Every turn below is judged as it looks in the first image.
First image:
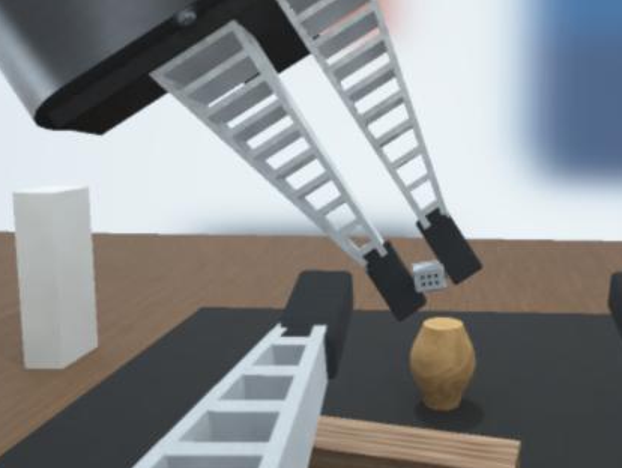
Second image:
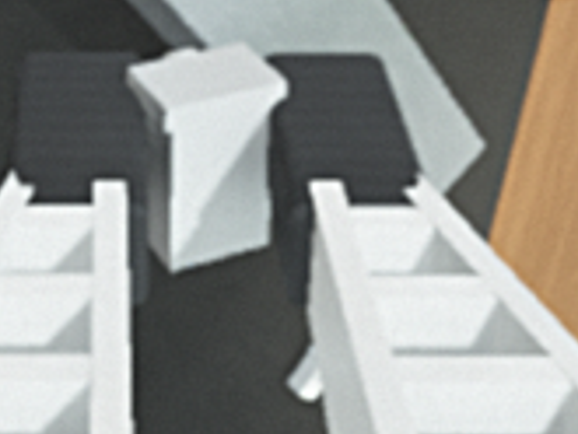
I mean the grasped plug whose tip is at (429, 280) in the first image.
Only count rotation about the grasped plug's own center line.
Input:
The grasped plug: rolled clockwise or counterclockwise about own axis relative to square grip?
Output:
Clockwise
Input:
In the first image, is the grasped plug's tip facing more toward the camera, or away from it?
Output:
Toward
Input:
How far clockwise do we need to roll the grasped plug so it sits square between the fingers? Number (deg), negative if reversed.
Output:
-24
